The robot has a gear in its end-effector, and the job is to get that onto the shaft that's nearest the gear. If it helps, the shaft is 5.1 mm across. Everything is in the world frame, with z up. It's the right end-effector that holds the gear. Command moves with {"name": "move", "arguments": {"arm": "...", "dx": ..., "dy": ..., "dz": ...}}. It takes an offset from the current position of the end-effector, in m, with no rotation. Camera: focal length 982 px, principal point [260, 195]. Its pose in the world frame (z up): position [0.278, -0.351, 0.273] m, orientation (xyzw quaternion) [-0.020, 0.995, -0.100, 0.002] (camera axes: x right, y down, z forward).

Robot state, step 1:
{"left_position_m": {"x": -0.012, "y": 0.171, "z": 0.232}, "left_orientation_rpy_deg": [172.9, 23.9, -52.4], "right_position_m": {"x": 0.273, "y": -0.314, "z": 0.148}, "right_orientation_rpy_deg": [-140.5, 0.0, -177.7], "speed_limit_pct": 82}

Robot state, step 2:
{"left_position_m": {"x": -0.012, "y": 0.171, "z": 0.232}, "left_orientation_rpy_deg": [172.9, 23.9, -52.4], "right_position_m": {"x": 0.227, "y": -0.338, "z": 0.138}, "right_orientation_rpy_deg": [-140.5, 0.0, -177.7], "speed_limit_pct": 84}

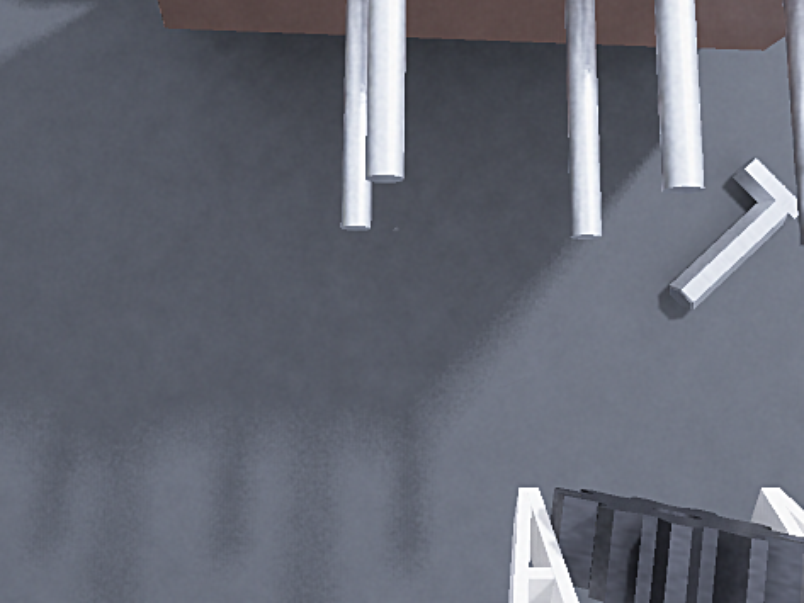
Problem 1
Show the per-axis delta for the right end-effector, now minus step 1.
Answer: {"x": -0.046, "y": -0.024, "z": -0.010}
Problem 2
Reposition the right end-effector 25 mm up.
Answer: {"name": "move", "arguments": {"arm": "right", "dx": 0.000, "dy": 0.000, "dz": 0.025}}
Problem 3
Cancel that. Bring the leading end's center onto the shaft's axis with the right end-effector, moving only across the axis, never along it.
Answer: {"name": "move", "arguments": {"arm": "right", "dx": -0.003, "dy": 0.000, "dz": 0.000}}
